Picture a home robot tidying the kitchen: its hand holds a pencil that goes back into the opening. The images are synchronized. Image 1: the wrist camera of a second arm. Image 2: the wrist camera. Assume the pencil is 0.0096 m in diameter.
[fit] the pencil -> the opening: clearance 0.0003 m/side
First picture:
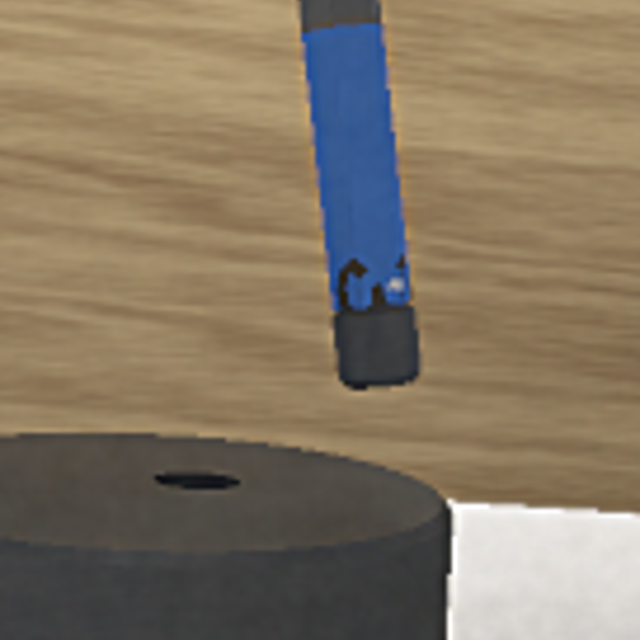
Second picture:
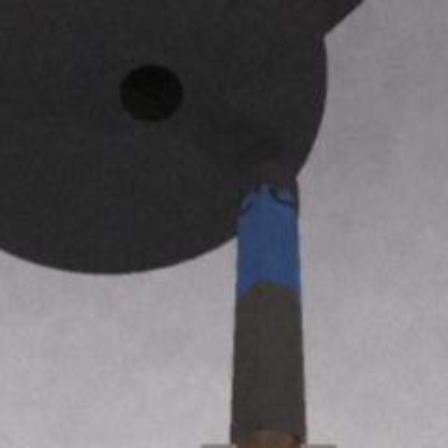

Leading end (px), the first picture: (381, 384)
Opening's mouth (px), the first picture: (197, 480)
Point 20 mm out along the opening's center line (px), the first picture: (204, 308)
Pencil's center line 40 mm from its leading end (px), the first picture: (342, 33)
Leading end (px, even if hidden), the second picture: (268, 188)
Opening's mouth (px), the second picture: (151, 94)
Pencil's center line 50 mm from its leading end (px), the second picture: (268, 343)
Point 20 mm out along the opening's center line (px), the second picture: (158, 157)
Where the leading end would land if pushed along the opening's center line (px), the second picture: (260, 149)
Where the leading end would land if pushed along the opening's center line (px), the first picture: (375, 489)
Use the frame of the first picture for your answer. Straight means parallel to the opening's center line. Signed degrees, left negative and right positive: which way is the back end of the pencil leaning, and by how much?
-9°
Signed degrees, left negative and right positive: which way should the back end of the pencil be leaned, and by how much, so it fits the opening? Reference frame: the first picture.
+9°
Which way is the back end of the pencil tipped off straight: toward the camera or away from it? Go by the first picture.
The back end is tipped away from the camera.
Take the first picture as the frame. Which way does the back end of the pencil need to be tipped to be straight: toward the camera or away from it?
The back end needs to be tipped toward the camera.
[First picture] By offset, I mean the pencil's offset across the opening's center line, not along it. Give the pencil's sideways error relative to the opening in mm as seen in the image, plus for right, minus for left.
+20.6 mm
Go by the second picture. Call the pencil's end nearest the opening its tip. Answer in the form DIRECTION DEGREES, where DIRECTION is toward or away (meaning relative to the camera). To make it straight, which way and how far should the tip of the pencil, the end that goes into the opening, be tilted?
toward 8
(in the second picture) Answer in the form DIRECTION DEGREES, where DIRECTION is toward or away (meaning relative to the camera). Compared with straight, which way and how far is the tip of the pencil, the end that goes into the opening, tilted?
away 8
